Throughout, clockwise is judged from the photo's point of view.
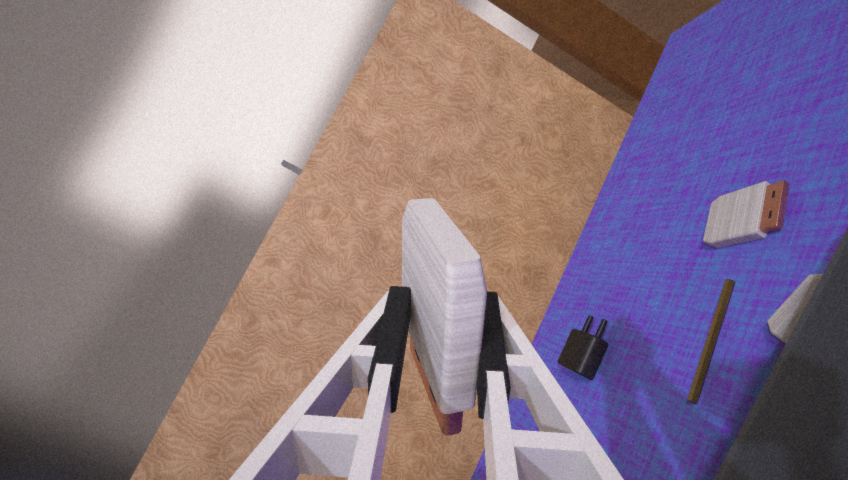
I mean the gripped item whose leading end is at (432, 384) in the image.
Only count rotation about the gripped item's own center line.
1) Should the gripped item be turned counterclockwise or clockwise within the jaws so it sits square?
clockwise
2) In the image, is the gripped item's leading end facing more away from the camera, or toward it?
away
